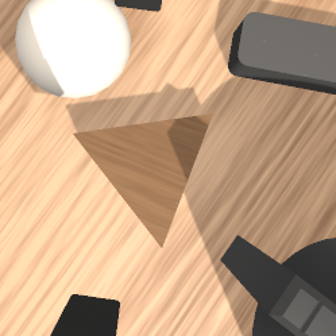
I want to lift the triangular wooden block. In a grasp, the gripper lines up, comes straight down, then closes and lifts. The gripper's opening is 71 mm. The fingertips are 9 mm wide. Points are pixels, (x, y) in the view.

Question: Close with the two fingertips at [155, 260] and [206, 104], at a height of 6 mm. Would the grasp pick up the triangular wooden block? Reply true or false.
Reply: true
